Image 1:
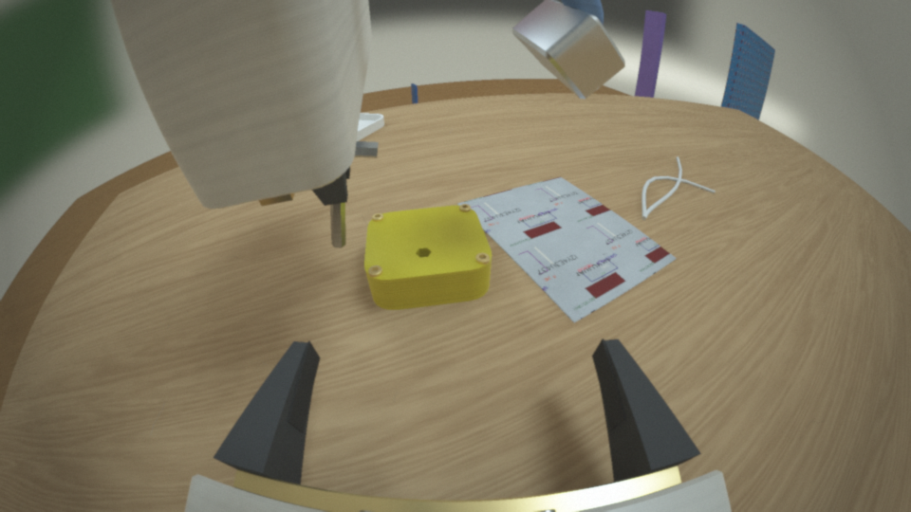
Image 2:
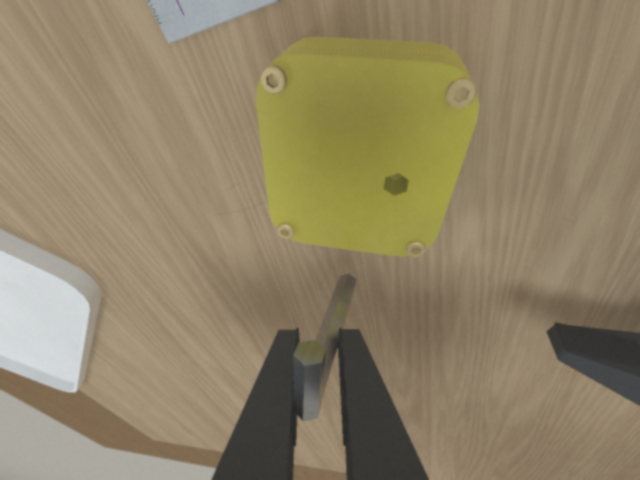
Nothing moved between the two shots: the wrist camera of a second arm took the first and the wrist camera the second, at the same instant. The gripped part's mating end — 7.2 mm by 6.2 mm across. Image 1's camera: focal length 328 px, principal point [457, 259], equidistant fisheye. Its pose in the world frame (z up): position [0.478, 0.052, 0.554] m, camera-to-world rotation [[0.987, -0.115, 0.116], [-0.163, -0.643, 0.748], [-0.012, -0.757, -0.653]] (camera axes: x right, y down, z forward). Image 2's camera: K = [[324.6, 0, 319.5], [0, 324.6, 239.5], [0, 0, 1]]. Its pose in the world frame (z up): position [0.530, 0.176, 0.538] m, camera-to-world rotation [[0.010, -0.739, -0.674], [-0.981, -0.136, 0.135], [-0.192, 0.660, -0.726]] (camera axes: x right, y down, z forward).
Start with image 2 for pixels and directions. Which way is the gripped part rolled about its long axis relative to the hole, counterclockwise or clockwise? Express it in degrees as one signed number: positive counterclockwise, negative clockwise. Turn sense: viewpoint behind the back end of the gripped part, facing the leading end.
0.6
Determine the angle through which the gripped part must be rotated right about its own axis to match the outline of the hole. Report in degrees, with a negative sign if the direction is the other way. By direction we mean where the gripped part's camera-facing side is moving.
0.6
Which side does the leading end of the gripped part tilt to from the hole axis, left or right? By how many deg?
4.9° right
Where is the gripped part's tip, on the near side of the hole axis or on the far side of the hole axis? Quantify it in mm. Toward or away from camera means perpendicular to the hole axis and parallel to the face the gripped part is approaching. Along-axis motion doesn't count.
40.7 mm to the far side
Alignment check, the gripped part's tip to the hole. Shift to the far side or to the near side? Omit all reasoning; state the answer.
Near side
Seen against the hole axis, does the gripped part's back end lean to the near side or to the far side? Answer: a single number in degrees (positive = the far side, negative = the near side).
-11.2
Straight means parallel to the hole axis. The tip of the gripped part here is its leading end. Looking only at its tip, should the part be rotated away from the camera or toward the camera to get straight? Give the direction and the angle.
Toward the camera, 11.2°
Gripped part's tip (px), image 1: [338, 245]
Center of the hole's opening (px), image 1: [423, 252]
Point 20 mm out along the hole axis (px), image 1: [419, 216]
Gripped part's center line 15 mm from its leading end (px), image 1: [338, 217]
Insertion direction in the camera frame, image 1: [0.01, 0.76, 0.65]
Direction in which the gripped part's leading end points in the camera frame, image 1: [-0.16, 0.82, 0.55]
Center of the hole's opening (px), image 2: [396, 184]
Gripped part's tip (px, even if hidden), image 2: [348, 280]
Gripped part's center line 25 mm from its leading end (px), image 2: [331, 329]
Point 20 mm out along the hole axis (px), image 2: [394, 230]
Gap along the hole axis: 2.4 mm
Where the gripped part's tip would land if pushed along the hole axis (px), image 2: [348, 275]
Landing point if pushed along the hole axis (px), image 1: [339, 248]
